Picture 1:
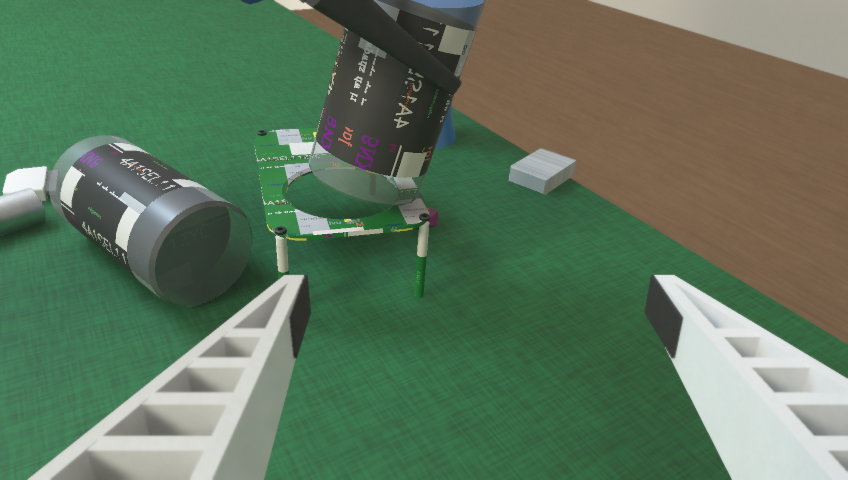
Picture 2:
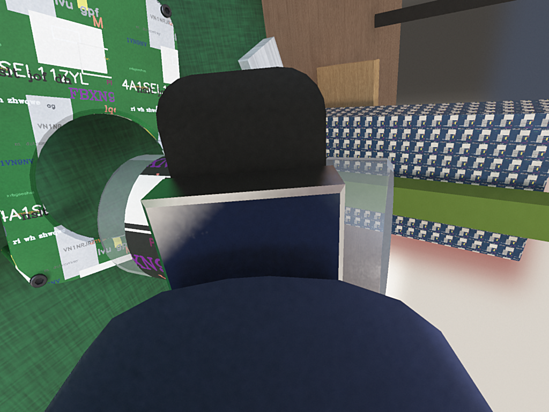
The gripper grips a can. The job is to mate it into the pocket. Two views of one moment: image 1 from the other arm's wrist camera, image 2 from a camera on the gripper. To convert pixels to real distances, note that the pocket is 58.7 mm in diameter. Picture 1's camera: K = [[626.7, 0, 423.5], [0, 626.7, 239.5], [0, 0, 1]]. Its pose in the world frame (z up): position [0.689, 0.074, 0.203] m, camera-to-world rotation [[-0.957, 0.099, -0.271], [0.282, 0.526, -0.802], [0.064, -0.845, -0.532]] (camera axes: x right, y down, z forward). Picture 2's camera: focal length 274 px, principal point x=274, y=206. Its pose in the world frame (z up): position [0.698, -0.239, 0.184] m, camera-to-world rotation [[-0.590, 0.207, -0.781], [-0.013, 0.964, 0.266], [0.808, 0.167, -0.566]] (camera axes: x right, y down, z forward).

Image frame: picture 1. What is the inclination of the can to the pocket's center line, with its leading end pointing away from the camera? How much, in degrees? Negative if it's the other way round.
-5
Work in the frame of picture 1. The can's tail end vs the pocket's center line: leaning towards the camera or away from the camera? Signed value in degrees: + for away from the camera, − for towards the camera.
5
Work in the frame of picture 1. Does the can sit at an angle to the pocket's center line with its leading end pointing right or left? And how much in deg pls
Left, 15°
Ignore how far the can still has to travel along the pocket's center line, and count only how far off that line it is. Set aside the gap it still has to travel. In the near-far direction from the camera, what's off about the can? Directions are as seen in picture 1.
It's too near the camera.
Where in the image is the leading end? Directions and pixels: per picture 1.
x=363, y=180
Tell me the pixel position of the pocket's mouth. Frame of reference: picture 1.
x=342, y=189
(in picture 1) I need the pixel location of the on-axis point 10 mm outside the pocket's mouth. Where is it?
x=342, y=171
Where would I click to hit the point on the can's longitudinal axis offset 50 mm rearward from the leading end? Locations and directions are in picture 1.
x=393, y=84
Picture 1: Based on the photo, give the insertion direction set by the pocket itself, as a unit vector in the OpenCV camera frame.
[-0.06, 0.84, 0.53]
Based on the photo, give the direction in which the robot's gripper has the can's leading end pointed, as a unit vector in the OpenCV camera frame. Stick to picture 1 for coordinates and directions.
[-0.32, 0.85, 0.41]
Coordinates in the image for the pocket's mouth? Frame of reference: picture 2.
x=116, y=178
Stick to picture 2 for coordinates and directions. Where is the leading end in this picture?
x=149, y=213
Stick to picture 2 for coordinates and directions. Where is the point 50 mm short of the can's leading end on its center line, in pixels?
x=242, y=223
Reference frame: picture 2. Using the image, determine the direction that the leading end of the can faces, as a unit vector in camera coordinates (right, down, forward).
[-0.94, -0.07, 0.34]
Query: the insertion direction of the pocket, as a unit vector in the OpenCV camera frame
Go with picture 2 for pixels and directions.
[-0.81, -0.17, 0.57]
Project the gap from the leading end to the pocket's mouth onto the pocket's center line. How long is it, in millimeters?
12.7 mm
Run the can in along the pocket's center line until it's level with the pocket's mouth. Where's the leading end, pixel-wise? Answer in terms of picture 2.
x=135, y=209
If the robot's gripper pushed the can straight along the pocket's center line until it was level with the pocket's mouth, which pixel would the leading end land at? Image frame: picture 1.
x=363, y=203
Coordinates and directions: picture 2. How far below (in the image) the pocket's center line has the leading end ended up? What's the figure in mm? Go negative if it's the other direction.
11.6
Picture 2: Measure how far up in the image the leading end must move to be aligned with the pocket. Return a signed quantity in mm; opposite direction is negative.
11.6
